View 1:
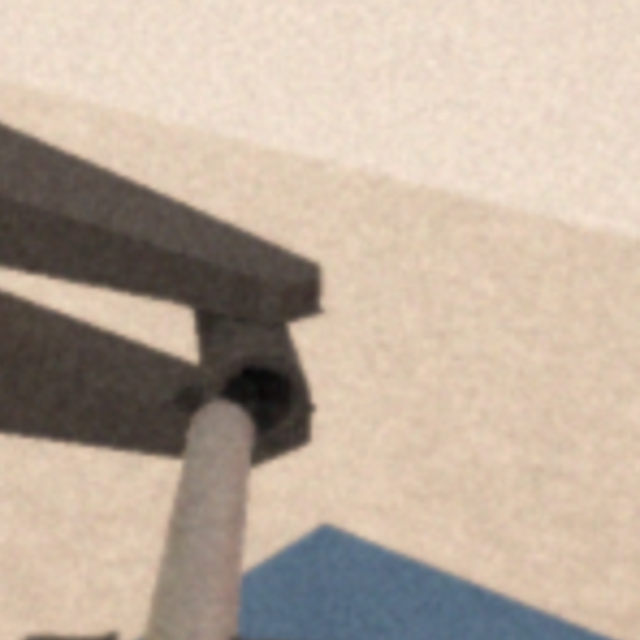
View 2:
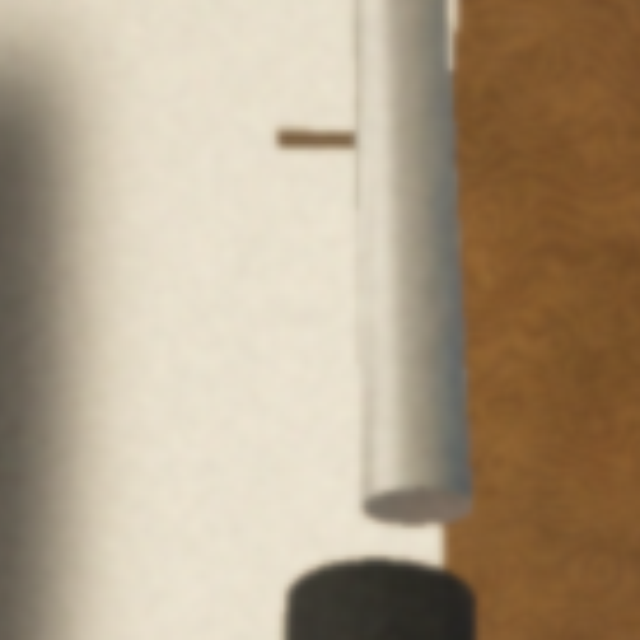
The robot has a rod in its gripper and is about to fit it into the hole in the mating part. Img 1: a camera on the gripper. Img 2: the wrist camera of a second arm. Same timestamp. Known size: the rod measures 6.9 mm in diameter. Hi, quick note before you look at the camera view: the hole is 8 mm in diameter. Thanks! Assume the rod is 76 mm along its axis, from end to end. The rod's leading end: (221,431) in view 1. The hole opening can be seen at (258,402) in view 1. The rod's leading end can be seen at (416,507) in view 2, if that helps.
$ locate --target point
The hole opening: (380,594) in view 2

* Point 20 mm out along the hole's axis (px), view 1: (274,469)
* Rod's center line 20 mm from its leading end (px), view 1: (211,496)
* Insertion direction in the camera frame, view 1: [-0.04, -0.33, 0.94]
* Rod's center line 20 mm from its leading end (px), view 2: (408,229)
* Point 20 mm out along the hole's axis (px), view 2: (385,330)
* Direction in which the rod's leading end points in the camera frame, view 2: [0.03, 0.92, -0.39]
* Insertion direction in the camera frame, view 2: [-0.01, 0.87, -0.49]
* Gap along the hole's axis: 4.0 mm
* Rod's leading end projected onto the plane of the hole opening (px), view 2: (416,566)
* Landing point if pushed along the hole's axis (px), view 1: (219,418)
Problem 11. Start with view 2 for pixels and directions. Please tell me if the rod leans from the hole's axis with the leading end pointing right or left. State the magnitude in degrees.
2 deg right
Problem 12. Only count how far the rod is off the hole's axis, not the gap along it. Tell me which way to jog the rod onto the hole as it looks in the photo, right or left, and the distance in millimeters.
Left, 2.2 millimeters
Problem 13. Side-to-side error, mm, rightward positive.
2.2 mm
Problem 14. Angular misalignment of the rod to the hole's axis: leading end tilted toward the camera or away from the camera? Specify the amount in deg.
6 deg away
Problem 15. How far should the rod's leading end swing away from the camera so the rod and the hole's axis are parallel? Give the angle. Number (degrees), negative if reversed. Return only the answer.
-6
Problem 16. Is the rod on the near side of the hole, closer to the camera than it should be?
Yes
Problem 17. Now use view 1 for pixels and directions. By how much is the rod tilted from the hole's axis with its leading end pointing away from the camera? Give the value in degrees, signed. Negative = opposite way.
4
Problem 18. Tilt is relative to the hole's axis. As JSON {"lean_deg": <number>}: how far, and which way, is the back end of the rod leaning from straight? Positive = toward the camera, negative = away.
{"lean_deg": 4}
